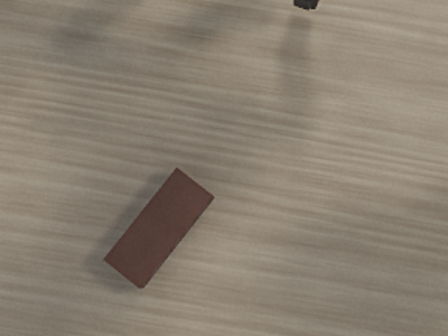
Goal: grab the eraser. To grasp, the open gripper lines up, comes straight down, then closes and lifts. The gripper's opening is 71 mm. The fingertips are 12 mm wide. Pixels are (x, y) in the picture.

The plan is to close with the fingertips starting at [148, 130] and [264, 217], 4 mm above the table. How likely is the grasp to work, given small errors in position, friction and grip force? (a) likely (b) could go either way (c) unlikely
b
